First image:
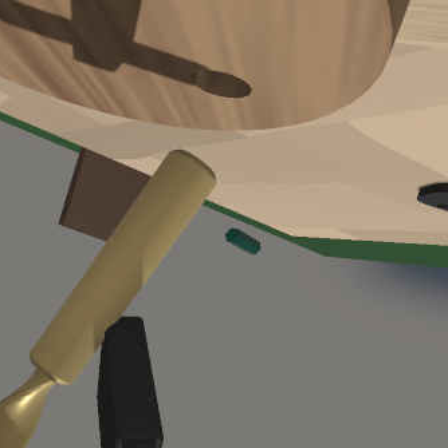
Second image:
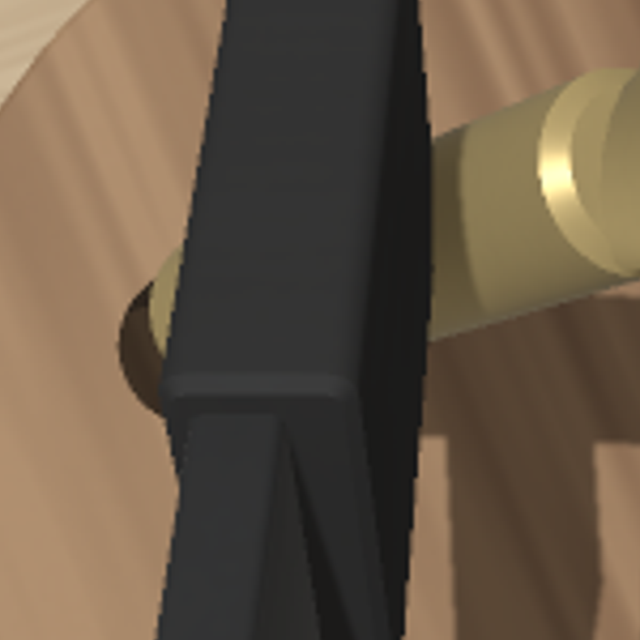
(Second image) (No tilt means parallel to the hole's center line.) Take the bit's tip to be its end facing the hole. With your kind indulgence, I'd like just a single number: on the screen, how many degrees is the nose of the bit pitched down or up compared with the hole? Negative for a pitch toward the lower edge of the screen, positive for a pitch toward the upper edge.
-4°

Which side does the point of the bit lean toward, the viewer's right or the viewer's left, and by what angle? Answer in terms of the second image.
The viewer's left, 18°
